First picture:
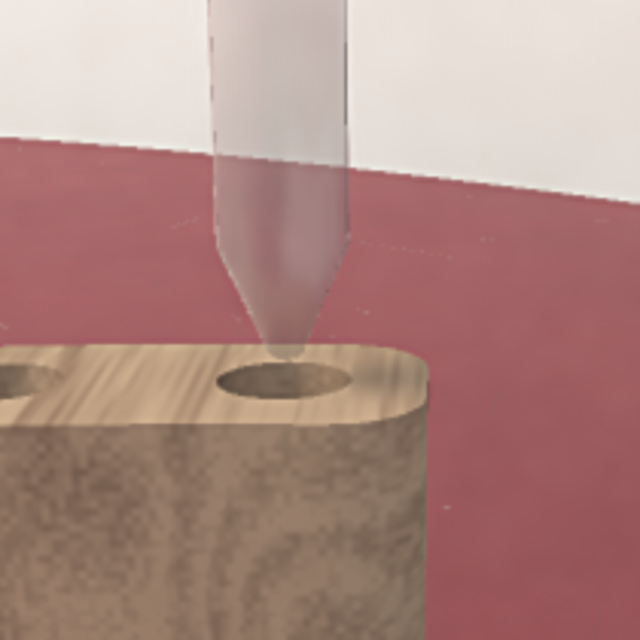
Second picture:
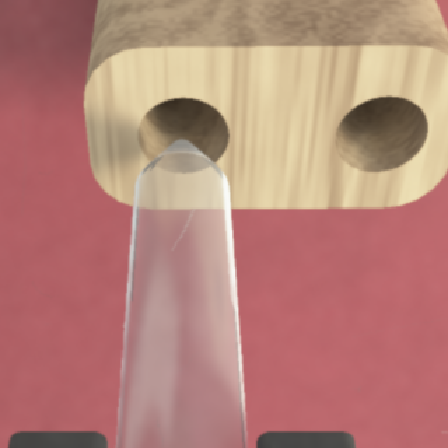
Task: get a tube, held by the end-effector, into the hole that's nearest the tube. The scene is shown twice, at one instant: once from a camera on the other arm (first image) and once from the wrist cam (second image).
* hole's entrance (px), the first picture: (284, 379)
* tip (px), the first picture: (286, 353)
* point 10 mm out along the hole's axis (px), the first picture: (282, 299)
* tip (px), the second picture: (181, 149)
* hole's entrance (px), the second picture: (183, 136)
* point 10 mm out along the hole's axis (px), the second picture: (183, 171)
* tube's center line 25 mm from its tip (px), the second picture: (181, 232)
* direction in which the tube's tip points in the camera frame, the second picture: [0.00, -0.66, 0.75]
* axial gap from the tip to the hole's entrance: 0.003 m
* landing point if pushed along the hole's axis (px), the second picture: (182, 138)
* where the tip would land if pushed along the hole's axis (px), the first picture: (286, 379)
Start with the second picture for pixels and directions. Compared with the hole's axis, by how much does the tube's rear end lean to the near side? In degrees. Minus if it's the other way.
6
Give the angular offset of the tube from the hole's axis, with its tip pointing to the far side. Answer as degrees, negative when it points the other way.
6
